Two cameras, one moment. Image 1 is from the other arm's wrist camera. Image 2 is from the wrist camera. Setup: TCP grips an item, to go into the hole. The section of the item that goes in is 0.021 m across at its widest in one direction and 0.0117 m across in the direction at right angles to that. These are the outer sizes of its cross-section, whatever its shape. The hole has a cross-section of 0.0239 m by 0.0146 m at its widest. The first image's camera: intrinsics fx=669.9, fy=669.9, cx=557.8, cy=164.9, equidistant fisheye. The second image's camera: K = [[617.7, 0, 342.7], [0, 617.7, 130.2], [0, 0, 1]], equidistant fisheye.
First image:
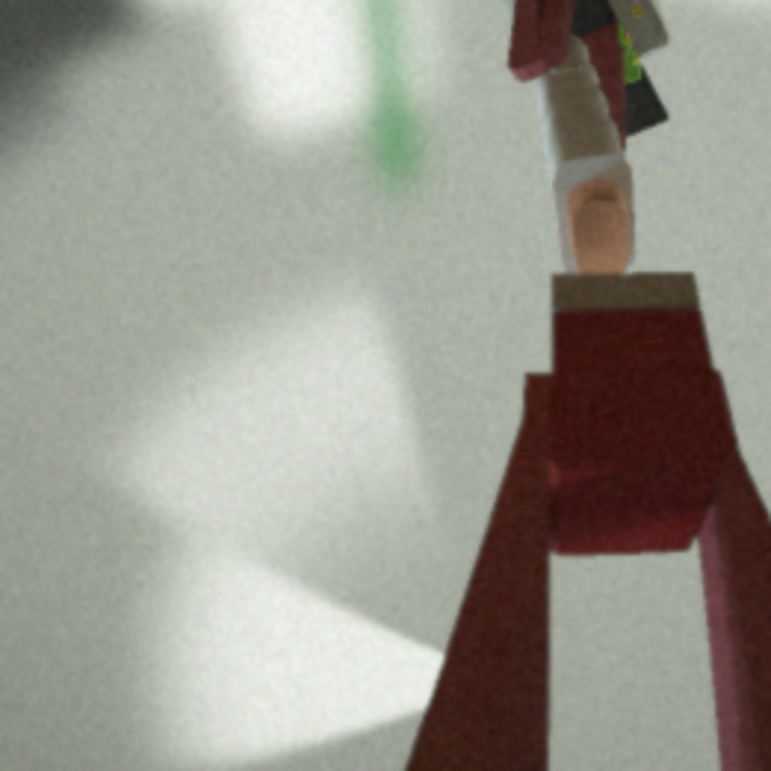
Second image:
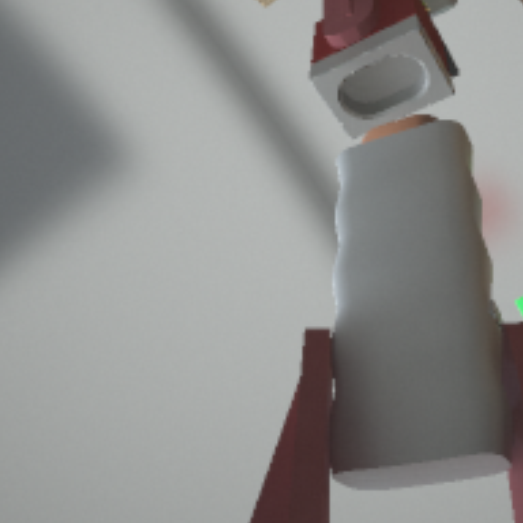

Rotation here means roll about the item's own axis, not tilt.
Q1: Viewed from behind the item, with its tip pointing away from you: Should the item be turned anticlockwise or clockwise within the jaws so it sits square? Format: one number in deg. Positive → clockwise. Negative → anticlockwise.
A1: 23

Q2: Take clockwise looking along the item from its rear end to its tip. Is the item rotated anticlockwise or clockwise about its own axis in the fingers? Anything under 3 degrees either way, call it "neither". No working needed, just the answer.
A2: anticlockwise

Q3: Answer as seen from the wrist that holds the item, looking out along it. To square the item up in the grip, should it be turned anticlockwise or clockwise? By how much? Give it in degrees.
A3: 23 degrees clockwise

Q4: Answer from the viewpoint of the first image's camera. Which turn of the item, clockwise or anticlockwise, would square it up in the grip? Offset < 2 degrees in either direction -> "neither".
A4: anticlockwise
